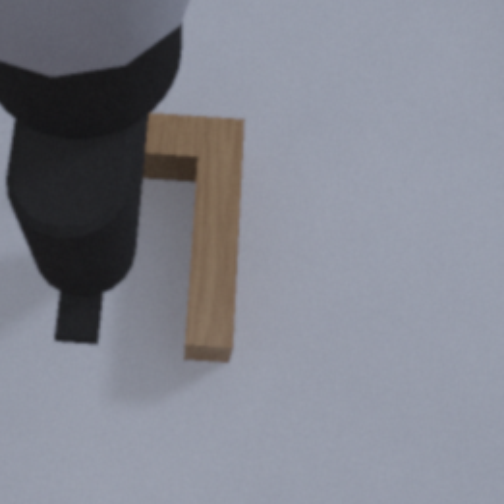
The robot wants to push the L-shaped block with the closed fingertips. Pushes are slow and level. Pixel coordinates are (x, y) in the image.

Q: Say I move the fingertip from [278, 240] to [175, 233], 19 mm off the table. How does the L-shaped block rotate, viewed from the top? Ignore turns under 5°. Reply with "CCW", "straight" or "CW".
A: CW
